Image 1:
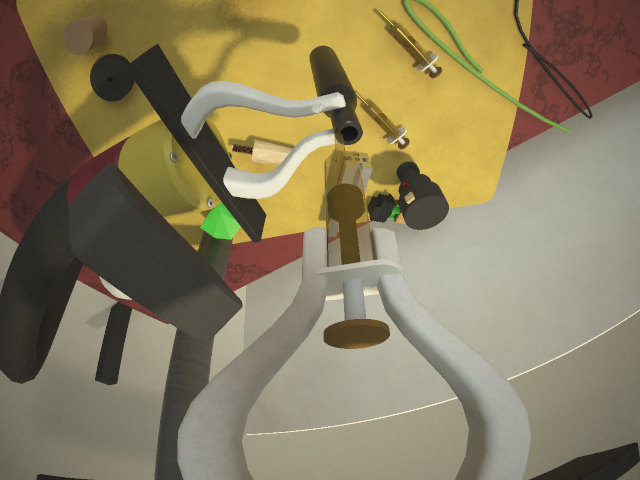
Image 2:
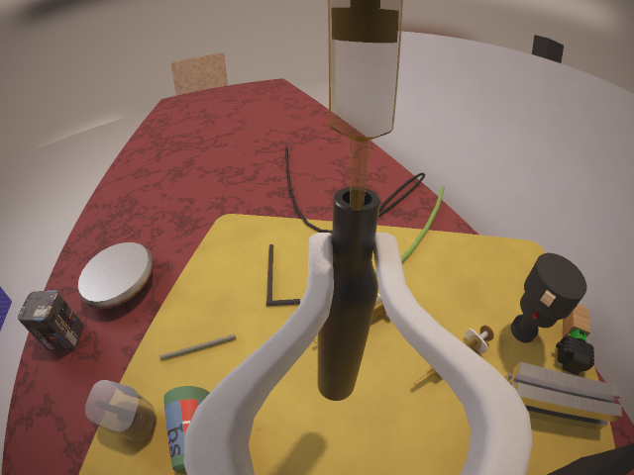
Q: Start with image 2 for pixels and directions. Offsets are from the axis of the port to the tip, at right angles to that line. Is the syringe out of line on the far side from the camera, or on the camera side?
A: On the camera side, 4.6 mm.

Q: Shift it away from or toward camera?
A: Away

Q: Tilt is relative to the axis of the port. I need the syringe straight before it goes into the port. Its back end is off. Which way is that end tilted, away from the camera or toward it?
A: Toward the camera.

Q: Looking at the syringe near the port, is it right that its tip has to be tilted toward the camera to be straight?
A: Yes
